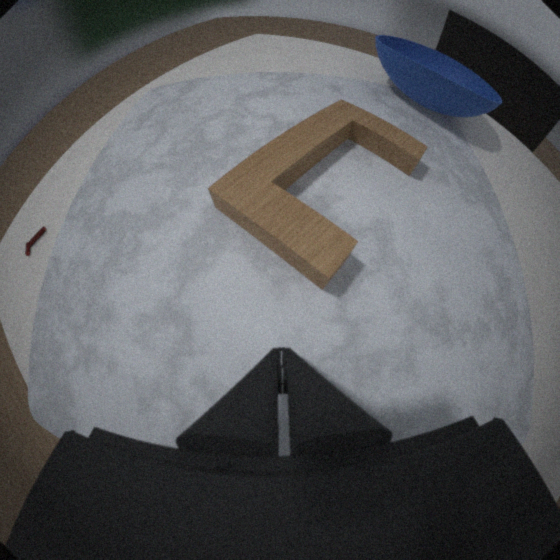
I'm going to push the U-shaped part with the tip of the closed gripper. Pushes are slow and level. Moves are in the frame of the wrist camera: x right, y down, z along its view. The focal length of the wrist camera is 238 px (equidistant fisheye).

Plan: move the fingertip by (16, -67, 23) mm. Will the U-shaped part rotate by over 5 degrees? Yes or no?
No
